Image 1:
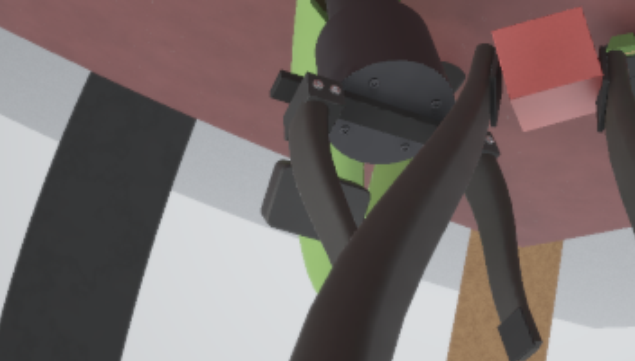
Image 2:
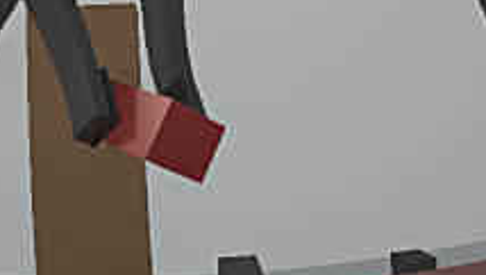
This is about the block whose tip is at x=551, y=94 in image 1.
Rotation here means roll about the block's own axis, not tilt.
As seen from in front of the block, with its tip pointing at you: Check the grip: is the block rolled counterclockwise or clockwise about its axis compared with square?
clockwise
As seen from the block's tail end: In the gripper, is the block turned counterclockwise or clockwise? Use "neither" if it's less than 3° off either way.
counterclockwise
